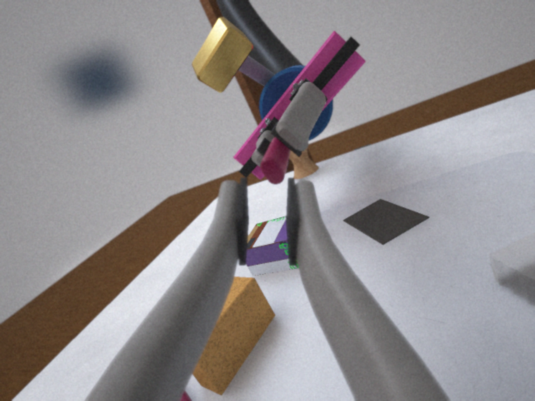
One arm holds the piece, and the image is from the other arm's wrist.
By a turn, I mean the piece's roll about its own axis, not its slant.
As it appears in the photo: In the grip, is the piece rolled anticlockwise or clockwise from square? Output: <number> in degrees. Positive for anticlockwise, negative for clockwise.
-19

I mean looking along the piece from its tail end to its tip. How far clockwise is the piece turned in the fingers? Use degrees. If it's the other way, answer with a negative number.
-19

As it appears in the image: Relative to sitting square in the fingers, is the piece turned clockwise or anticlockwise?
Clockwise
